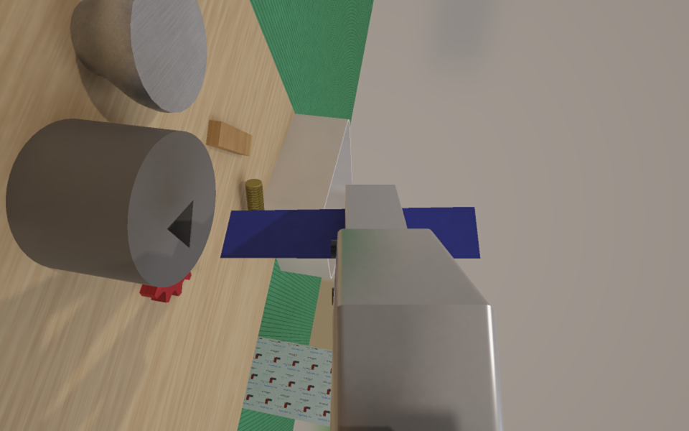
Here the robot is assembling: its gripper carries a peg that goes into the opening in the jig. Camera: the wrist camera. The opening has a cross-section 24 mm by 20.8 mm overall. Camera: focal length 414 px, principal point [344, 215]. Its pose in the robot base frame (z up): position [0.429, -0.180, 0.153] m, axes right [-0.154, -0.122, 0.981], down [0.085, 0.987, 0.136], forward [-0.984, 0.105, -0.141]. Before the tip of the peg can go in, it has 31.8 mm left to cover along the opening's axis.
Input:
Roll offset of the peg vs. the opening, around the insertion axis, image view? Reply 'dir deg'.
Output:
ccw 25
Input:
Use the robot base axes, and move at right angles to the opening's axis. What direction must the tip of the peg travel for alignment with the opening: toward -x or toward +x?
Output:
-x
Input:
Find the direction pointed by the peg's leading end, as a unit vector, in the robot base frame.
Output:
[0.01, 0.15, -0.99]
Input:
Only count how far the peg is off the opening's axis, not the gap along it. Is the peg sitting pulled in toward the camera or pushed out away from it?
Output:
Pulled in toward the camera, 18.7 mm.
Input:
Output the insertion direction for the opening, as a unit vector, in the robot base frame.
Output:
[0.00, 0.00, -1.00]
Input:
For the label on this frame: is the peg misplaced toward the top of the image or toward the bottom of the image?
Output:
Bottom
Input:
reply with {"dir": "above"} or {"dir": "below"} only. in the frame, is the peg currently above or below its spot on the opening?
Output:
{"dir": "below"}
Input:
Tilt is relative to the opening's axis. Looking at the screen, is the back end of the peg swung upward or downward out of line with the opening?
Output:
upward
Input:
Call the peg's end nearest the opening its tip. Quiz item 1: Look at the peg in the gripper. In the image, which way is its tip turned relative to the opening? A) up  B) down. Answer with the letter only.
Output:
B
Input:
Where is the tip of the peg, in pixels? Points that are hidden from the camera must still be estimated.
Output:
[231, 240]
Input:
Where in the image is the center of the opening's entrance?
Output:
[184, 225]
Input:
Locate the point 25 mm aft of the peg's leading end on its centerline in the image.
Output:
[289, 240]
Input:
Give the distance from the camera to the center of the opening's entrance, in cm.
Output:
20.9 cm
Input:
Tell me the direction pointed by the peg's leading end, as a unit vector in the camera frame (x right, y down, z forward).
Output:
[-0.99, 0.01, 0.15]
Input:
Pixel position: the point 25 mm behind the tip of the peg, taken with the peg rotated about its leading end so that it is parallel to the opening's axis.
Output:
[289, 249]
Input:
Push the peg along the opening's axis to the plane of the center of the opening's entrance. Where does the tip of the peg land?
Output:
[160, 229]
